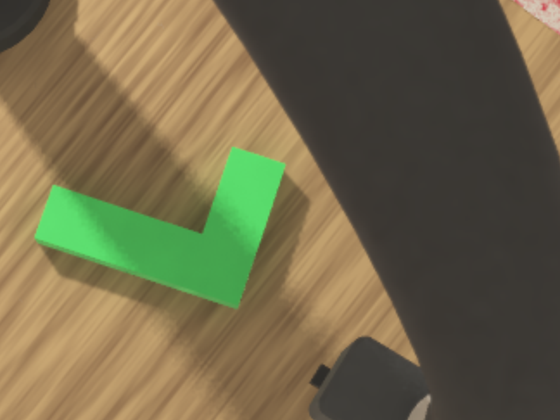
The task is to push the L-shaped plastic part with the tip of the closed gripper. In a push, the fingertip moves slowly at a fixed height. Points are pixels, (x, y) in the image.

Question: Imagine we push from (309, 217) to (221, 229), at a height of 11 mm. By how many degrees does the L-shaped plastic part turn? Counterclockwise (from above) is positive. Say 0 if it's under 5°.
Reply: 0
